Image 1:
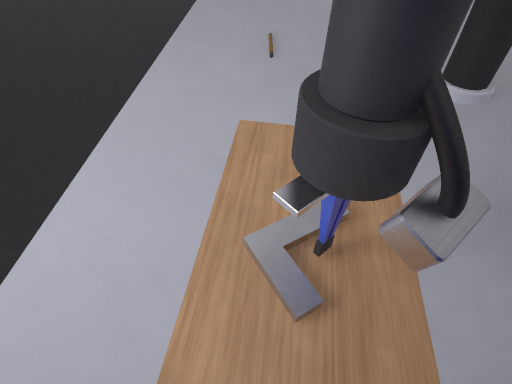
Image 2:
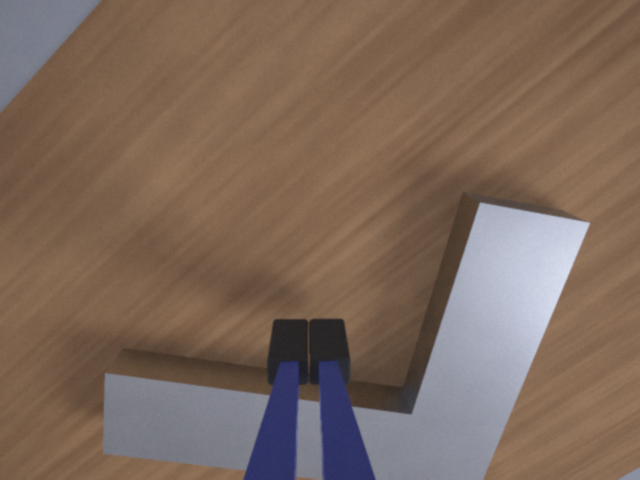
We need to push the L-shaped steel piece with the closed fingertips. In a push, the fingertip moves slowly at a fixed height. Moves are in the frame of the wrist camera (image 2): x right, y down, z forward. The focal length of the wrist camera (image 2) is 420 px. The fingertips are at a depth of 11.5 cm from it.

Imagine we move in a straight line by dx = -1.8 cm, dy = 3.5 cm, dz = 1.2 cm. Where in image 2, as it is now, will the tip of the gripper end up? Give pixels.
(249, 436)

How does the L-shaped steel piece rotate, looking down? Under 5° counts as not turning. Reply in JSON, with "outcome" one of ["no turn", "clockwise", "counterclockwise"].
{"outcome": "counterclockwise"}
